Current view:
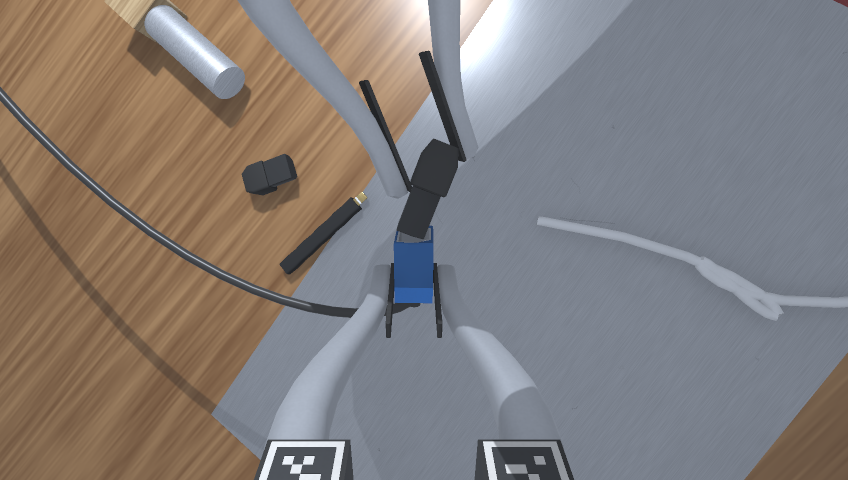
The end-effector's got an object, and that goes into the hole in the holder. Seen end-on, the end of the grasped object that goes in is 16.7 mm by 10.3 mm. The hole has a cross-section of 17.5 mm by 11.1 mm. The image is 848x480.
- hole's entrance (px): [414, 233]
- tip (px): [410, 231]
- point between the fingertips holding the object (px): [435, 175]
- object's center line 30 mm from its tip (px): [441, 153]
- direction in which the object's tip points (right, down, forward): [-0.36, 0.91, 0.19]
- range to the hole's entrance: 17.4 cm
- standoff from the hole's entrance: 2.8 mm
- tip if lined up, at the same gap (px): [414, 226]
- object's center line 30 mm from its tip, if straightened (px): [410, 148]
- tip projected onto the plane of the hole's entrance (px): [410, 238]
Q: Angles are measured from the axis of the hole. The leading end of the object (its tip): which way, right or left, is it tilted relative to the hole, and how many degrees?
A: Left, 21°
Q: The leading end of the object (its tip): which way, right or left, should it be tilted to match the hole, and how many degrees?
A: Right, 21°
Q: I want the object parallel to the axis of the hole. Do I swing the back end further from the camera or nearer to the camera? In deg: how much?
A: nearer, 8°
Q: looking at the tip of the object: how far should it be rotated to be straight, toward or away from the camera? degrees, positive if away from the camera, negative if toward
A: +8°
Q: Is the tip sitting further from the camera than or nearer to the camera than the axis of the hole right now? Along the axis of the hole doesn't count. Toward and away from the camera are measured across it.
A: nearer
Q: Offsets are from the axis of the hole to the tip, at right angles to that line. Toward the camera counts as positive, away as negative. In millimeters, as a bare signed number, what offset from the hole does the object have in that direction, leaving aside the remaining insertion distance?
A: 5.5
